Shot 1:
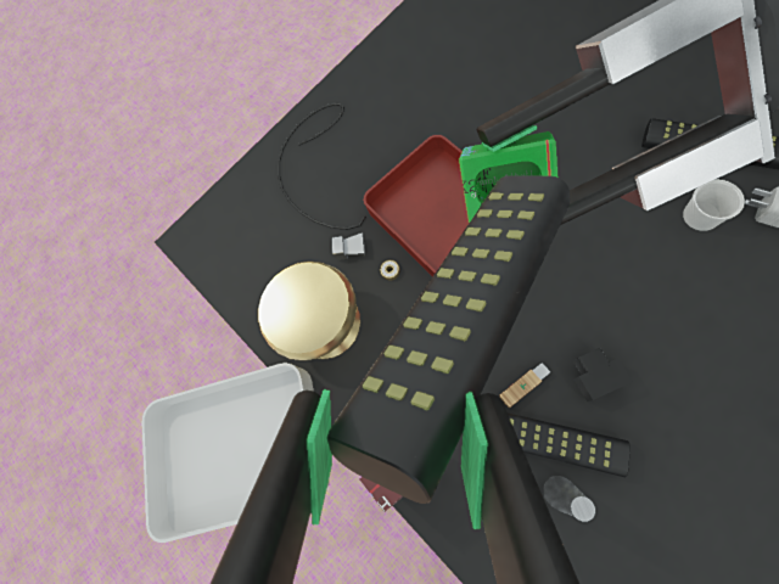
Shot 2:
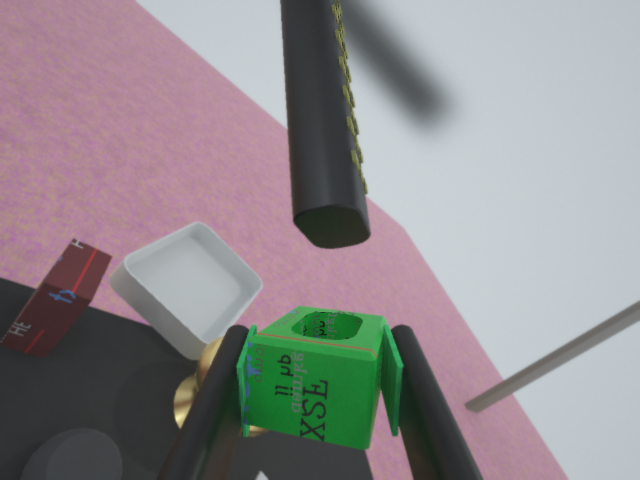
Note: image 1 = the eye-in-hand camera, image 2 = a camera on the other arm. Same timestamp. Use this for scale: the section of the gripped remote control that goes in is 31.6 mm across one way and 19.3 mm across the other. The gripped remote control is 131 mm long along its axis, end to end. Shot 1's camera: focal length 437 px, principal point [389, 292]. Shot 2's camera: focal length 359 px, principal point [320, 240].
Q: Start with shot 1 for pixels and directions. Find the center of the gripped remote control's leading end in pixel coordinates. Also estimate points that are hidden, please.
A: [531, 195]
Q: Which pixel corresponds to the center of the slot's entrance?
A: [507, 184]
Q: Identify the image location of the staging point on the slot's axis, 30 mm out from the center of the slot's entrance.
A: [508, 202]
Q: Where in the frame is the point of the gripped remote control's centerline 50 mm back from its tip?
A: [488, 270]
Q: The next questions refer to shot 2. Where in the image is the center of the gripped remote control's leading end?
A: [334, 230]
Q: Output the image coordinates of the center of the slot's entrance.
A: [329, 323]
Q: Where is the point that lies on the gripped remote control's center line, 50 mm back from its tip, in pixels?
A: [320, 98]
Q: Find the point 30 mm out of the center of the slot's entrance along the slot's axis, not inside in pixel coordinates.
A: [335, 231]
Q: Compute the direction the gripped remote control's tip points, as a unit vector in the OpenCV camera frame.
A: [0.08, 0.93, -0.37]
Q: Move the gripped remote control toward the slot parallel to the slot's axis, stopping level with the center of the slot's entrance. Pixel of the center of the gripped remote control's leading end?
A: [327, 332]
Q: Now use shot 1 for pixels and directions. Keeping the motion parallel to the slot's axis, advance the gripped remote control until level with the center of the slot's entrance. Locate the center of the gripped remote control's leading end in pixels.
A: [528, 177]
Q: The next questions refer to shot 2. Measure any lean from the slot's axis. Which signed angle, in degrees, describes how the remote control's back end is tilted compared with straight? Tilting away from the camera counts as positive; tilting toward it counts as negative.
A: +24°
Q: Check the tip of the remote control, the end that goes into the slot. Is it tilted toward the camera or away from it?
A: Toward the camera
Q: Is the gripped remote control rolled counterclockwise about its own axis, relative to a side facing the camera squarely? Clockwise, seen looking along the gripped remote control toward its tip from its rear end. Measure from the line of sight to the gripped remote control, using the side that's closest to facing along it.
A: No
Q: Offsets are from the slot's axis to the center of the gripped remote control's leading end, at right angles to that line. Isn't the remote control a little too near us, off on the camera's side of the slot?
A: Yes
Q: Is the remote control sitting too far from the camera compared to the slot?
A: No
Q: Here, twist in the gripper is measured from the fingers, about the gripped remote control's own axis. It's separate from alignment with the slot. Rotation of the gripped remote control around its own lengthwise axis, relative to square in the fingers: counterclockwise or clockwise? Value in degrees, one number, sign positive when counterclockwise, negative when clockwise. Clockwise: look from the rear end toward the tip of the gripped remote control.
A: 19
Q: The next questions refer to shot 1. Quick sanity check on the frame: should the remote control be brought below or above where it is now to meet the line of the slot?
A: Below
